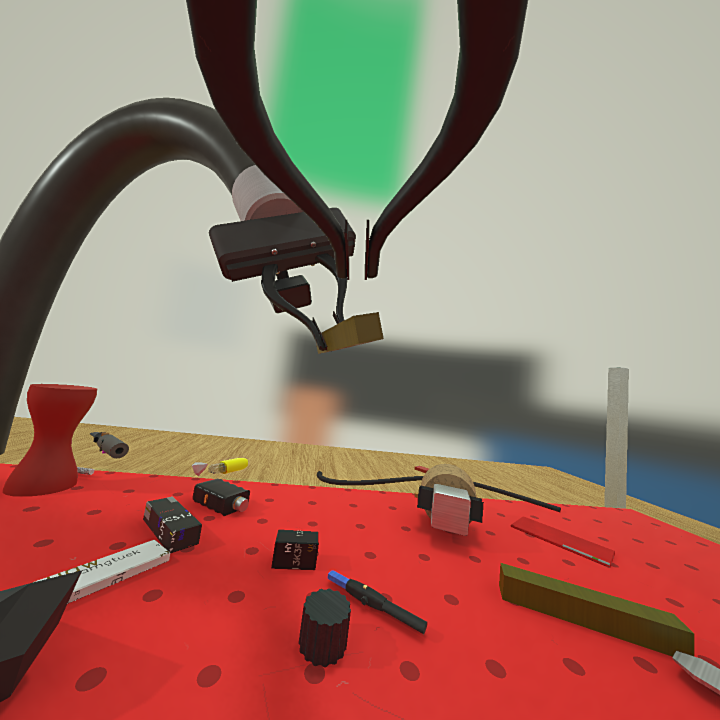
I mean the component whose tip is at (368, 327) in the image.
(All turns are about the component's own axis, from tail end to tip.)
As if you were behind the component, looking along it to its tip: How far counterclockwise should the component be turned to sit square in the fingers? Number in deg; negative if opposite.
-7.3
